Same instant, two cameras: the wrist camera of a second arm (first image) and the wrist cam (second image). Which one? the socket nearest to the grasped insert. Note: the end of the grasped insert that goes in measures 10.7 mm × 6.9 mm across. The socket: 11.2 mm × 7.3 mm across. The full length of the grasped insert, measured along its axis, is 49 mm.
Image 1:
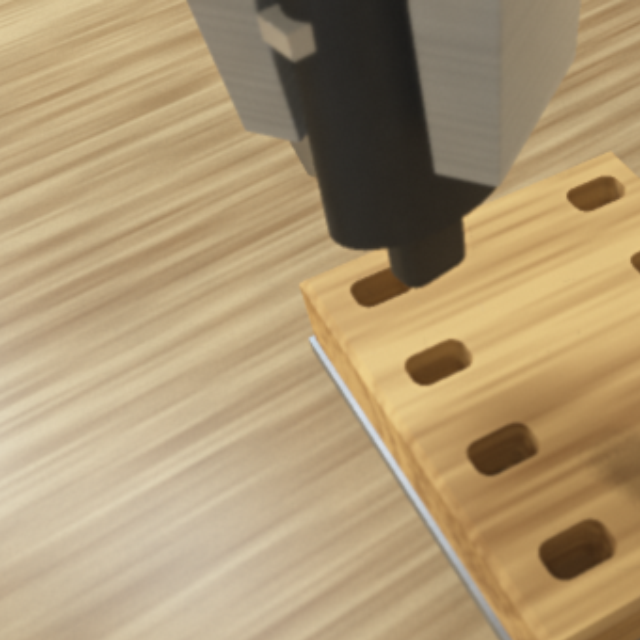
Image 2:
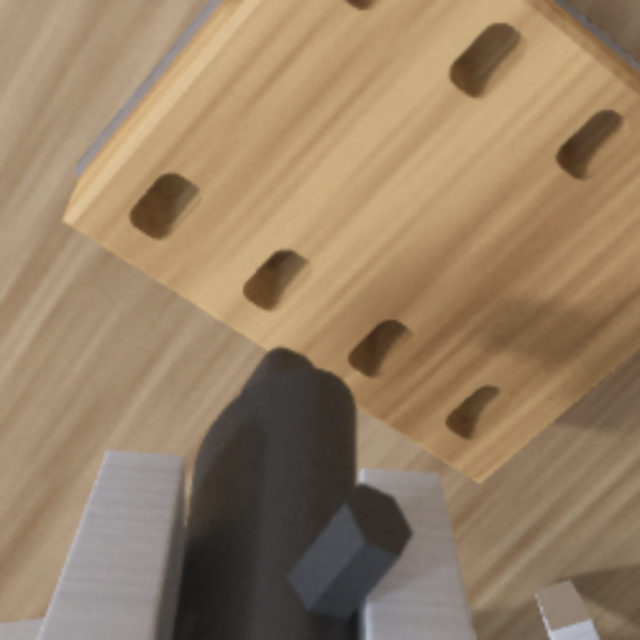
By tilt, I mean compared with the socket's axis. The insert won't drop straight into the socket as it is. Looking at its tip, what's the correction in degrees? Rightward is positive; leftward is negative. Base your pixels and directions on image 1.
-2°

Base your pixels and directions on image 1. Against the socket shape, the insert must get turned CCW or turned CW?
CW

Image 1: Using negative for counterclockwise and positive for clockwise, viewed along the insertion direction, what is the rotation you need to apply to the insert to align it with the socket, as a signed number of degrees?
+10°

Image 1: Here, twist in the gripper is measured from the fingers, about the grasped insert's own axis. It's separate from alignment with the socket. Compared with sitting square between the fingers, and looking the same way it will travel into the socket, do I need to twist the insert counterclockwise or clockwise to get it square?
counterclockwise

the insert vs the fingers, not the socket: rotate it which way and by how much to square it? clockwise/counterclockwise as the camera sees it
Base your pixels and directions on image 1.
counterclockwise, 26°
